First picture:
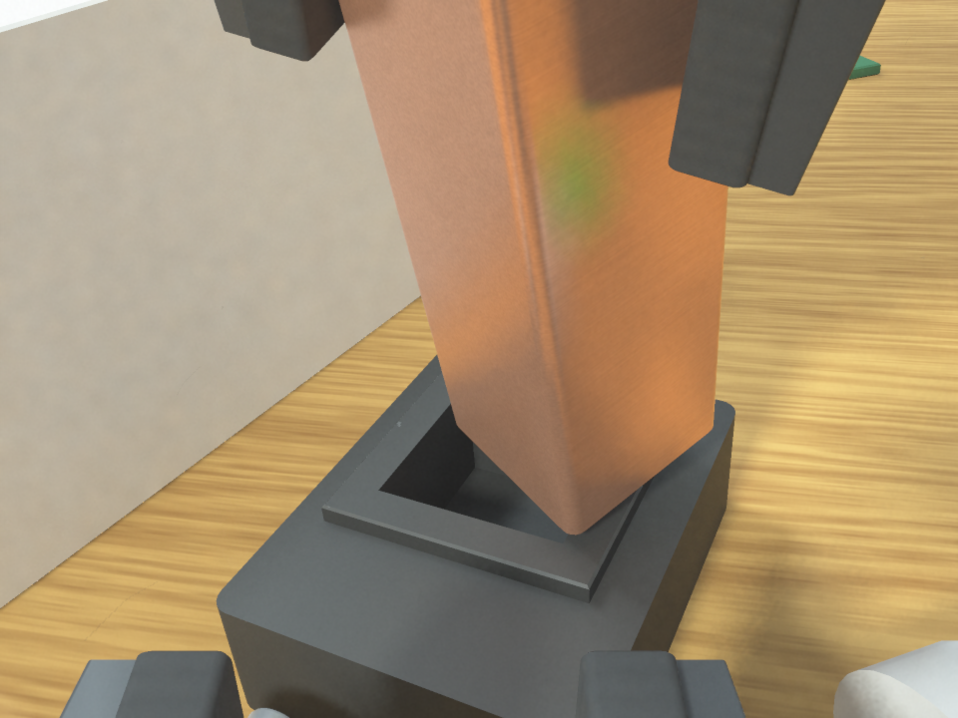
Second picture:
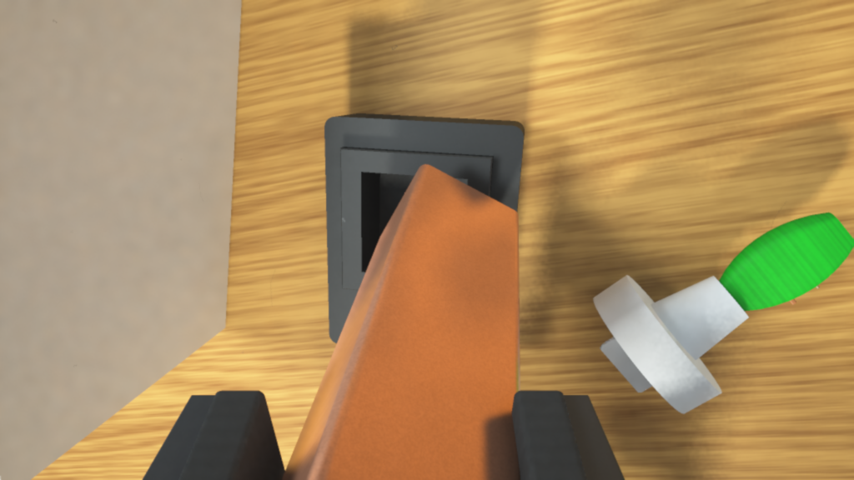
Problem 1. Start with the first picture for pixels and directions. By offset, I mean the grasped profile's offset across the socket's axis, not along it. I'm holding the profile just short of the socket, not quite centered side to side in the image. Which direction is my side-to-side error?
Rightward.
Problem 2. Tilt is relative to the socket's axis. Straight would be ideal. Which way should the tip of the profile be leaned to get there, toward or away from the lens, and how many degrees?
Toward the lens, 17°
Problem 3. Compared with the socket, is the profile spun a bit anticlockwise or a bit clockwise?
clockwise
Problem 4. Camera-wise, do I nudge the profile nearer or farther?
farther
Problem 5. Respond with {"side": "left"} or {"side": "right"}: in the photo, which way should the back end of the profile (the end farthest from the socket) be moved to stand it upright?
{"side": "right"}
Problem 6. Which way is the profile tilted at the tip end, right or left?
Right
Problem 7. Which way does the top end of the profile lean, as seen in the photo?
Left
